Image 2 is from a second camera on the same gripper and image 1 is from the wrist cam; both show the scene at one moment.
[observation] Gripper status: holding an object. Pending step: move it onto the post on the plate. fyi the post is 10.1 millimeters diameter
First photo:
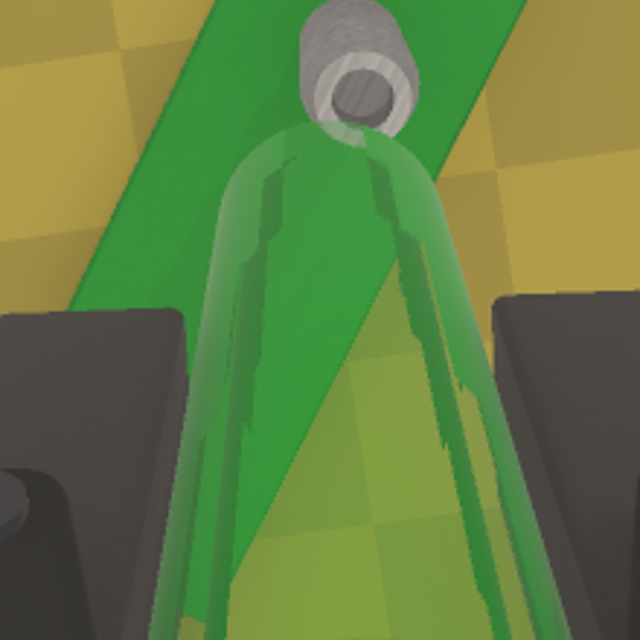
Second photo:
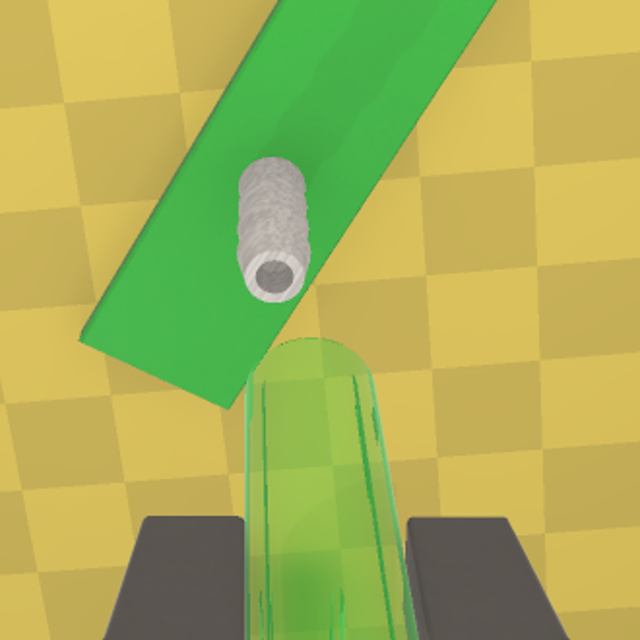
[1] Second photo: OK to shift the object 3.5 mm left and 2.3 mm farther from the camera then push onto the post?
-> Not yet. Tilt the object's back end 2° farther from the camera, pivoting on its leading end. Then make that move, and slide it straight on.
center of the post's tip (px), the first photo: (362, 99)
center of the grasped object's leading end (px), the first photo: (330, 228)
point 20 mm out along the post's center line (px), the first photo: (377, 163)
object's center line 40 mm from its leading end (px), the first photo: (354, 606)
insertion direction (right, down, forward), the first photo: [0.03, -0.12, 0.99]
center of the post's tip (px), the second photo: (274, 277)
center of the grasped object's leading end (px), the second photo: (309, 393)
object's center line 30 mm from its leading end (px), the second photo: (329, 622)
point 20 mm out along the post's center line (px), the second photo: (277, 377)
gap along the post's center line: 25.8 mm
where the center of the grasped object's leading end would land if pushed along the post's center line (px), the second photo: (300, 260)
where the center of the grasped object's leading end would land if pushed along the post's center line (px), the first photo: (322, 132)
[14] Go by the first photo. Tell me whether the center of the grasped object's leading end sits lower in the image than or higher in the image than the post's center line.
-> lower
